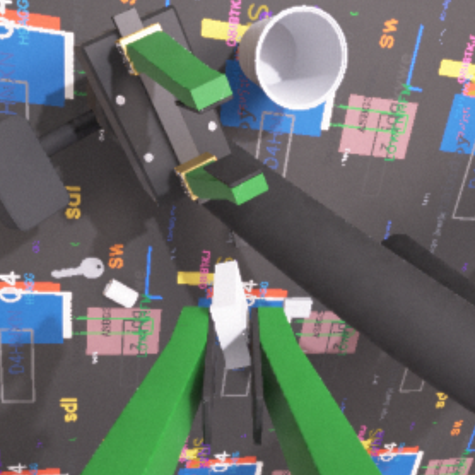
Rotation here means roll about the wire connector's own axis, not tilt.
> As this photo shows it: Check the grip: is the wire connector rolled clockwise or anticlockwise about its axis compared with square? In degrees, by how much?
anticlockwise, 13.4°
